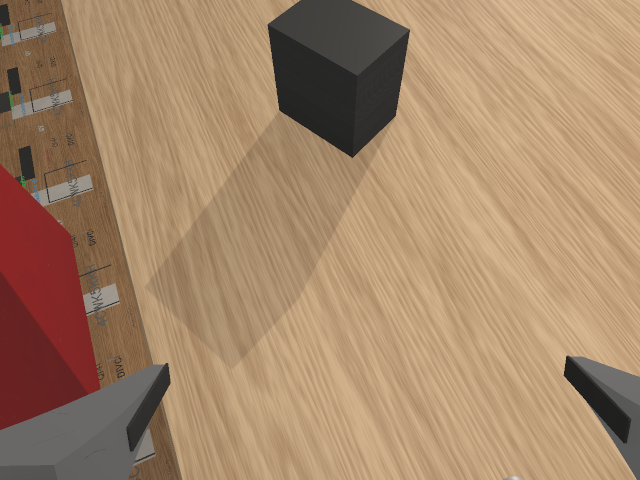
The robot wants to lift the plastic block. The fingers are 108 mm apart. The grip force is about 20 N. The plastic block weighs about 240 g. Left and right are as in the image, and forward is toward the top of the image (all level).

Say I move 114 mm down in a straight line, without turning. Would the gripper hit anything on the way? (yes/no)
no
